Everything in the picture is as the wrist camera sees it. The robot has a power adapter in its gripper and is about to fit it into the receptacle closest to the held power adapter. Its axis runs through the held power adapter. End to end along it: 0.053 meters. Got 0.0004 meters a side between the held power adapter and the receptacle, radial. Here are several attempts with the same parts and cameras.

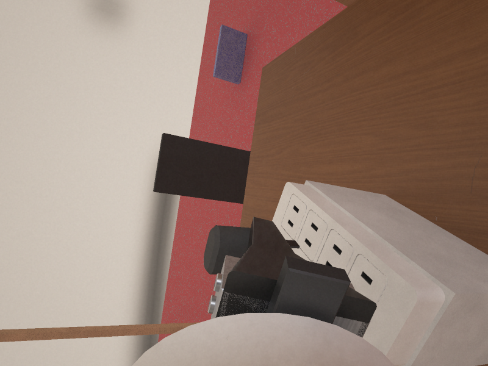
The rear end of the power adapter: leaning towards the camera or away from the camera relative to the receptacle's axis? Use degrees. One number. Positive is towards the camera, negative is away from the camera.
-3

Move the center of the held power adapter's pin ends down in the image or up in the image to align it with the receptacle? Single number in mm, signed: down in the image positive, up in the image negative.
1.1

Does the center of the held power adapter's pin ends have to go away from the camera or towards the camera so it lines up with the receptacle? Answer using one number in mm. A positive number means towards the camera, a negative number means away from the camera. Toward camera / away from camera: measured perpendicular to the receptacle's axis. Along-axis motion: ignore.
1.9

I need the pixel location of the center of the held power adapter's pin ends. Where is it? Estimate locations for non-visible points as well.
(294, 253)

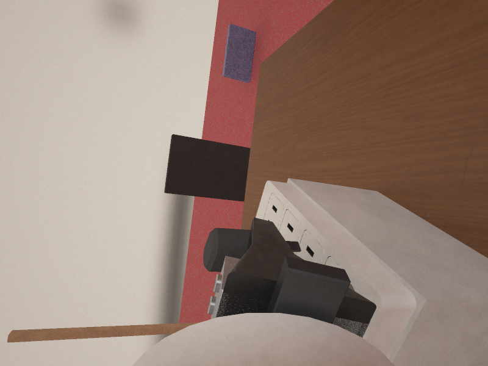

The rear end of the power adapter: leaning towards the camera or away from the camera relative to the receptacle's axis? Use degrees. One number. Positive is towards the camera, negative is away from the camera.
-3

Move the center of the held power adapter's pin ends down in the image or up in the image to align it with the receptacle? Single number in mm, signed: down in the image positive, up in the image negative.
3.9

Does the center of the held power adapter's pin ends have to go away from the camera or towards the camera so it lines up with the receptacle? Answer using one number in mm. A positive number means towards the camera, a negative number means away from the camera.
2.4

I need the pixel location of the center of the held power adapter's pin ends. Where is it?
(295, 253)

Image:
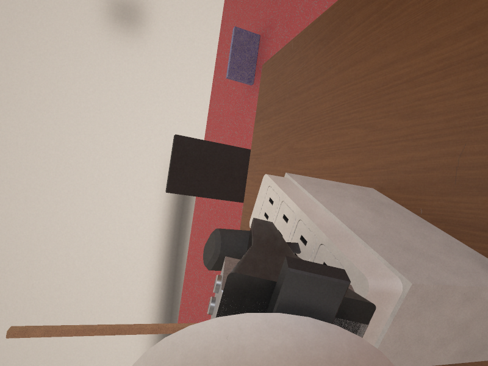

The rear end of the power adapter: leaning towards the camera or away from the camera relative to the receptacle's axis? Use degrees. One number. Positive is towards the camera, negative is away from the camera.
0

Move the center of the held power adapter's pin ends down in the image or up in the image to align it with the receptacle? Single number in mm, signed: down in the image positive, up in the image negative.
-2.7

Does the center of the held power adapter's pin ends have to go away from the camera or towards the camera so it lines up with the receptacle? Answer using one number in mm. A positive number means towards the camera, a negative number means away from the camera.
-1.7

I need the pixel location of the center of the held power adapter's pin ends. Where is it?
(294, 253)

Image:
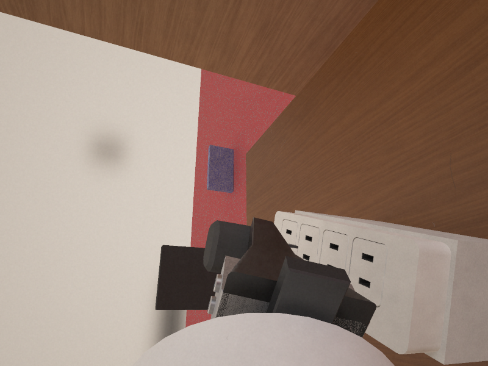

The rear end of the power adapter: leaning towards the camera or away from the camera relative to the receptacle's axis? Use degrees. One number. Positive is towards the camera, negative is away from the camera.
-1

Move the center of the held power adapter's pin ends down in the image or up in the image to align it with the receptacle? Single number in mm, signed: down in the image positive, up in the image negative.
-1.5

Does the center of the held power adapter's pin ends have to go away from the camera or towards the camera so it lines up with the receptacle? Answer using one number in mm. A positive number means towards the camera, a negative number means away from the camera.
9.1

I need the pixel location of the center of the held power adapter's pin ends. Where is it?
(294, 257)

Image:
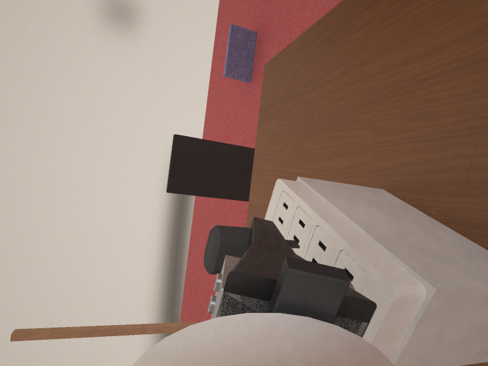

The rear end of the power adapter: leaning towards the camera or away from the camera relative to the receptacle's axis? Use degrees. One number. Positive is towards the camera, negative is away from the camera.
0

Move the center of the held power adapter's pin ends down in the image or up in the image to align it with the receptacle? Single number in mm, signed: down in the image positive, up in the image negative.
0.0

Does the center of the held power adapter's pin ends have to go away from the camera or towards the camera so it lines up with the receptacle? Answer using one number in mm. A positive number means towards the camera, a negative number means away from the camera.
0.0

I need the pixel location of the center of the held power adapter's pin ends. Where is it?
(294, 253)

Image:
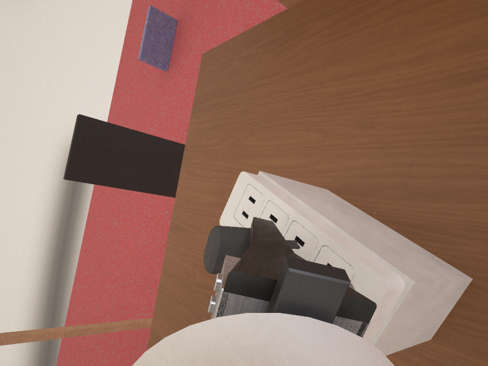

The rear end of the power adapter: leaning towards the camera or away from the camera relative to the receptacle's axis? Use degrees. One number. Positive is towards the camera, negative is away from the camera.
-18

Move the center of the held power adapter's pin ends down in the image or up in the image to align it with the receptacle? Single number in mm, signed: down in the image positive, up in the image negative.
-2.1

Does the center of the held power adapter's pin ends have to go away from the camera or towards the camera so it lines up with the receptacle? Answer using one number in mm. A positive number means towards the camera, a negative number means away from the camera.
-3.1

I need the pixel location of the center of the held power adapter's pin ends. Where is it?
(294, 253)

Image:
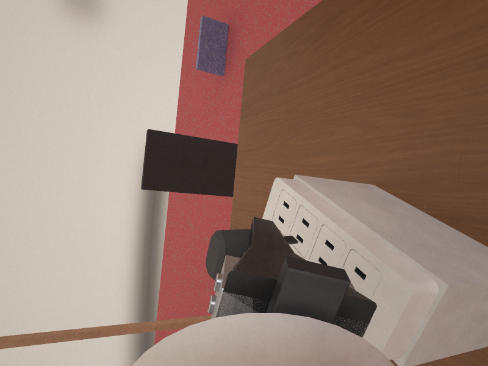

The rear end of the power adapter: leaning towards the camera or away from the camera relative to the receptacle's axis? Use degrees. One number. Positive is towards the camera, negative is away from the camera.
2

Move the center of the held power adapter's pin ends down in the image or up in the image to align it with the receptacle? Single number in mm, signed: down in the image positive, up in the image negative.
3.2

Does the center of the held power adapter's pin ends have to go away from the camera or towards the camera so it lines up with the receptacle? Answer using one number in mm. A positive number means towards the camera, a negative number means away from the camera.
5.2

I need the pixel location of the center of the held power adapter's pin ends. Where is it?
(292, 248)
